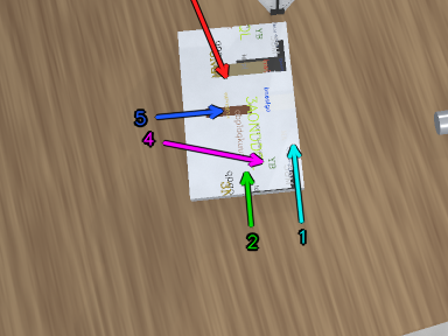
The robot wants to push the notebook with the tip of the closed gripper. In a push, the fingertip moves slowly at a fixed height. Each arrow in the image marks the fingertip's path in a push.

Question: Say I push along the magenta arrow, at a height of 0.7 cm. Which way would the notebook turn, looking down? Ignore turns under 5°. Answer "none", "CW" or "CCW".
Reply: CCW
